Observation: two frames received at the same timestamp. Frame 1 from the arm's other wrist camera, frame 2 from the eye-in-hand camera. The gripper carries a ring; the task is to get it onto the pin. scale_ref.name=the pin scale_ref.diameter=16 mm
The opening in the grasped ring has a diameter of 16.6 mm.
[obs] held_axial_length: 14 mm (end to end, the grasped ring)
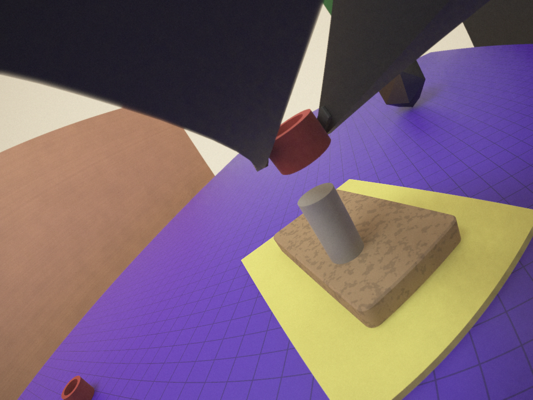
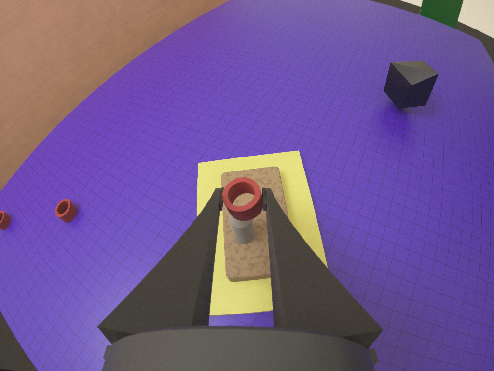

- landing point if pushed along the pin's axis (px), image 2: (247, 215)
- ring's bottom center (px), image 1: (305, 155)
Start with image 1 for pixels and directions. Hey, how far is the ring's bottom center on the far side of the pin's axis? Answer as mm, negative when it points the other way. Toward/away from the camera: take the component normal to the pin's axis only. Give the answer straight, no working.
2.8
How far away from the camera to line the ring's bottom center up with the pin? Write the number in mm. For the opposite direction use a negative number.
-2.8
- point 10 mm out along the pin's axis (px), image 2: (238, 210)
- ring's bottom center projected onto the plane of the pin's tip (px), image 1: (323, 186)
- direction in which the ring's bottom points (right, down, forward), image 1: [0.60, 0.73, 0.32]
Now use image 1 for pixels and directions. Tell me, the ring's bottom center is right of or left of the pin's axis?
right
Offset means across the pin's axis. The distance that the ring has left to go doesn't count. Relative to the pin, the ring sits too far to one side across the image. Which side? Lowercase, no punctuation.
right
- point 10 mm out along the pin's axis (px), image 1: (302, 172)
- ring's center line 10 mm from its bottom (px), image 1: (290, 135)
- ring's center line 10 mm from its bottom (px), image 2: (242, 196)
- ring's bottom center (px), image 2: (245, 204)
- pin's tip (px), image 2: (240, 217)
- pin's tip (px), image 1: (315, 194)
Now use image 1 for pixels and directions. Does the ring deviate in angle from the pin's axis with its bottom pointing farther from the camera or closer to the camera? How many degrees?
4° farther
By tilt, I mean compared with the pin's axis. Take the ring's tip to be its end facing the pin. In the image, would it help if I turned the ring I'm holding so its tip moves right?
No
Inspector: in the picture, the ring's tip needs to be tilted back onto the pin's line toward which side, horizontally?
Left
